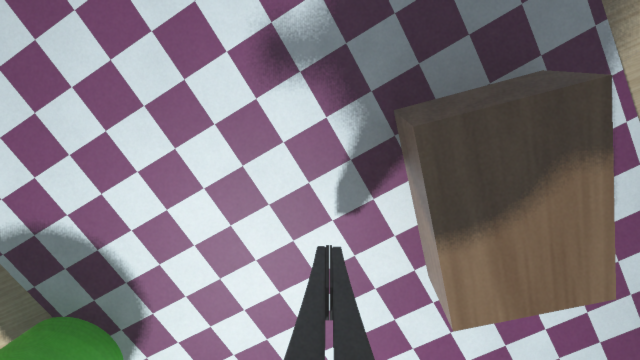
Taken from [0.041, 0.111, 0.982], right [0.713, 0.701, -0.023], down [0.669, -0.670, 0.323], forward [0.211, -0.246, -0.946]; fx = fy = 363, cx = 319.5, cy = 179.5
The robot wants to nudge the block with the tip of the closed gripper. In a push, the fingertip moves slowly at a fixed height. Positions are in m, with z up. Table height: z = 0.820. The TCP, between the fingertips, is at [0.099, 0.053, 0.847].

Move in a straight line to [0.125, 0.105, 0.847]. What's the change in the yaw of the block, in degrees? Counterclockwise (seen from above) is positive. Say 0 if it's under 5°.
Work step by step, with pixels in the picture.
The push goes from [329, 259] to [464, 220].
In the picture, it goes mostly right.
The center of mass is at [498, 199]. Projected to the push's height, it's at [506, 206].
The push's line passes through the center of mass.
Pushing right, through the center of mass, slides it with almost no turn.
Answer: 0
